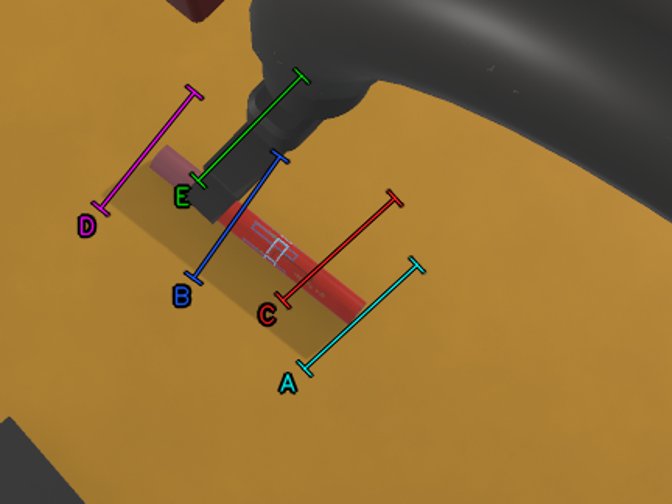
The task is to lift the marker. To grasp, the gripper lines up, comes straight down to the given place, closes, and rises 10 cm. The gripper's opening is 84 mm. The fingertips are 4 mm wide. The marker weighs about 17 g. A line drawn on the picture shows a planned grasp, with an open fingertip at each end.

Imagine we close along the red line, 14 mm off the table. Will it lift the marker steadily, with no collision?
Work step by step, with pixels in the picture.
Open fingertips: (282, 300) and (395, 198)
Way in: clear.
The fingers overlap it by 2 mm from their tips.
They only catch its edge, so the first finger pushes it aside.
Answer: No.
